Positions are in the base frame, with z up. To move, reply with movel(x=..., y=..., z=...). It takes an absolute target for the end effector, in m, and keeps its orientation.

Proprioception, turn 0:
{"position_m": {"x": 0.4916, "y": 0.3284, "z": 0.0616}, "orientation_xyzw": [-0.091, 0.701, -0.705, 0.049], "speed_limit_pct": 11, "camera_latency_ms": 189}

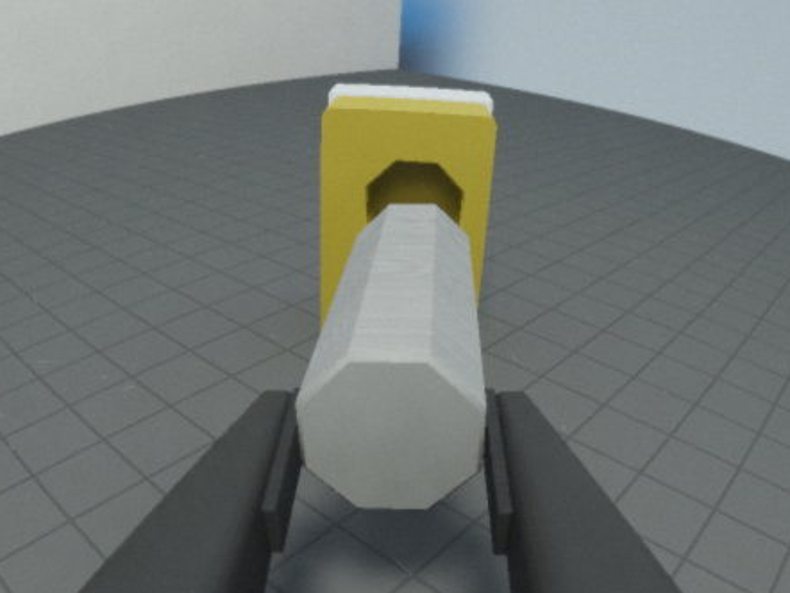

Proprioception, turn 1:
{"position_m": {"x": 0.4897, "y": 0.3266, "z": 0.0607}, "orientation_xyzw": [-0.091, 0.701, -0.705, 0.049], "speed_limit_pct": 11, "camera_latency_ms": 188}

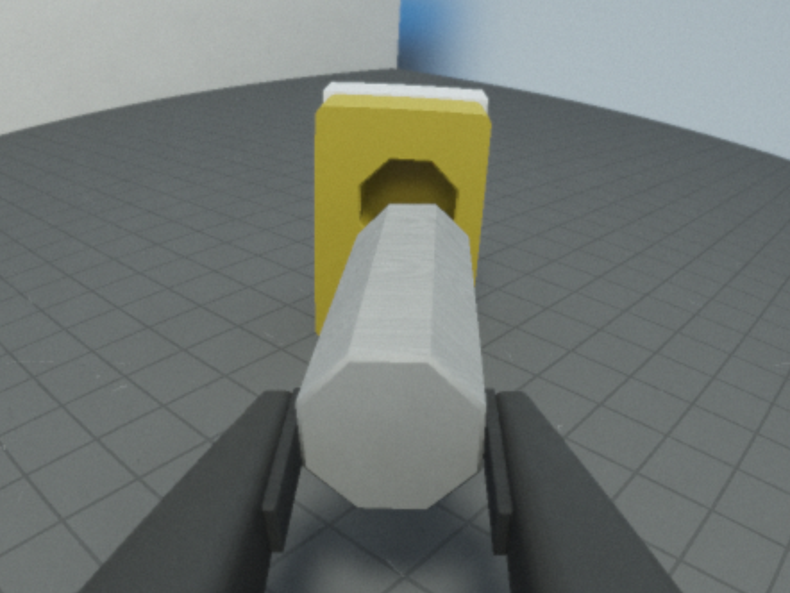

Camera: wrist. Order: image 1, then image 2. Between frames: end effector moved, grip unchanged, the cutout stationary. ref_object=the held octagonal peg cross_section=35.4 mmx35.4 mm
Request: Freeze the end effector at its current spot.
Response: movel(x=0.4897, y=0.3266, z=0.0607)
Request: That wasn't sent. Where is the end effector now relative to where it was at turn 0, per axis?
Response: {"x": -0.0019, "y": -0.0018, "z": -0.0009}
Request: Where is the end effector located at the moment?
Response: {"x": 0.4897, "y": 0.3266, "z": 0.0607}
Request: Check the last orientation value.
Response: [-0.091, 0.701, -0.705, 0.049]
